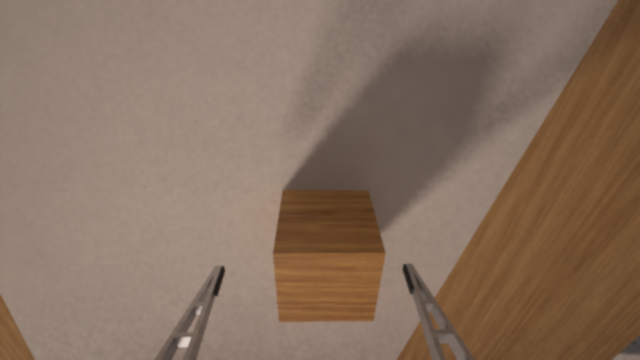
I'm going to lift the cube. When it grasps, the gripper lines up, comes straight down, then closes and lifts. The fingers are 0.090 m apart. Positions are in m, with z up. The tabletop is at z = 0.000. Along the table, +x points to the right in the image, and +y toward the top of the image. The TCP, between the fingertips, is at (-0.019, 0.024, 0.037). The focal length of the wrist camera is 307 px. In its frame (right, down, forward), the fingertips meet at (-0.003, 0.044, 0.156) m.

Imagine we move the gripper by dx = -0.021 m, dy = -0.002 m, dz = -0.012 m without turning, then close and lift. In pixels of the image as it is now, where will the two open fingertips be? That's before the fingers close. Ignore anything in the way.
(192, 254) and (358, 252)

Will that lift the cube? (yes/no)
no

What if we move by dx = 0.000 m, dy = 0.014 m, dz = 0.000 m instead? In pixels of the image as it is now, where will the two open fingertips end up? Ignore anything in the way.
(220, 247) and (406, 245)

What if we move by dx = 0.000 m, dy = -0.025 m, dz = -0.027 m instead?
(242, 262) and (386, 261)
